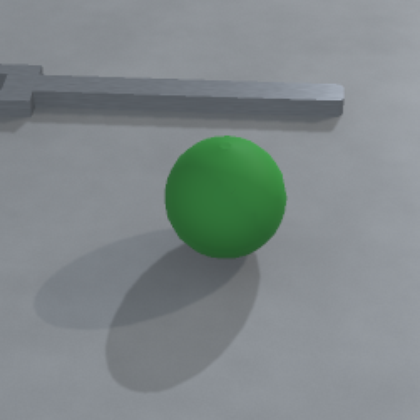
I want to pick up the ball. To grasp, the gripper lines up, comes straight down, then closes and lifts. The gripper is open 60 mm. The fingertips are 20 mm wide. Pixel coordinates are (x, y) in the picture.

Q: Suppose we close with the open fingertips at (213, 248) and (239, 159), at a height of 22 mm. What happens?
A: It's held firmly, and lifts cleanly.
